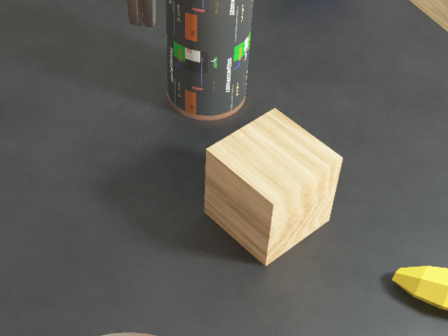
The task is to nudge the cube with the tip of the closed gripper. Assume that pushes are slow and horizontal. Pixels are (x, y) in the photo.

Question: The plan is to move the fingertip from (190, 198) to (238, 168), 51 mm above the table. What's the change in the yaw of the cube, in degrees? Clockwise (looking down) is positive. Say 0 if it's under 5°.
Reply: 11
